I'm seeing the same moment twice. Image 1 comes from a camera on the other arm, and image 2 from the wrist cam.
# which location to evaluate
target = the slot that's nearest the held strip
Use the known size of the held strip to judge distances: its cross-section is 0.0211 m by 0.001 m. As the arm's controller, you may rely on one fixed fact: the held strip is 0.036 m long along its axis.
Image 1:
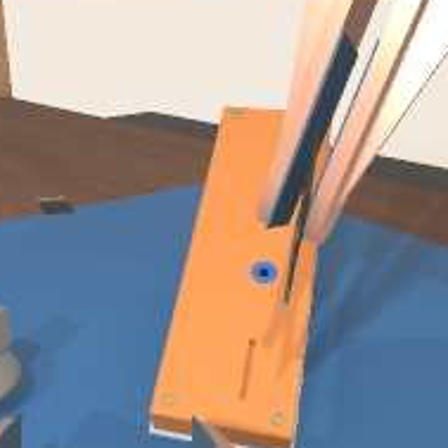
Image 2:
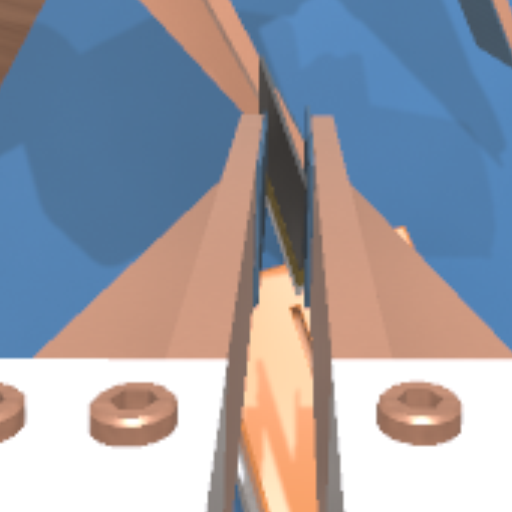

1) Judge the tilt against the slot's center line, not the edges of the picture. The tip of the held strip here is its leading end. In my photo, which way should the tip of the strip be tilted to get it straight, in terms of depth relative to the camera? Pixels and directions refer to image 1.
Away from the camera
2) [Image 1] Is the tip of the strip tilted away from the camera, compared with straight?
No
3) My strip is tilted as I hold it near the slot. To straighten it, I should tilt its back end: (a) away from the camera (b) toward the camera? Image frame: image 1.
b
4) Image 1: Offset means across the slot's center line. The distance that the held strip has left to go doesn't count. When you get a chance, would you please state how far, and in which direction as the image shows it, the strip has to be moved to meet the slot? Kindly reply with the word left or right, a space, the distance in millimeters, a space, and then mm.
left 7.0 mm
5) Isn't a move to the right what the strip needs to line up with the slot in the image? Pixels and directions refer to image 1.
No
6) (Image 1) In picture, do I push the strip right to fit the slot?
No
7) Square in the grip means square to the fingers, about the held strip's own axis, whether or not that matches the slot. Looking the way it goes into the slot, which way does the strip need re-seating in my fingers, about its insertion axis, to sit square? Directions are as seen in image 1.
Clockwise
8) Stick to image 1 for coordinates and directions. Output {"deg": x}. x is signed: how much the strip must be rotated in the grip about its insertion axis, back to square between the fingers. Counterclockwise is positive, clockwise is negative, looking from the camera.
{"deg": -19}
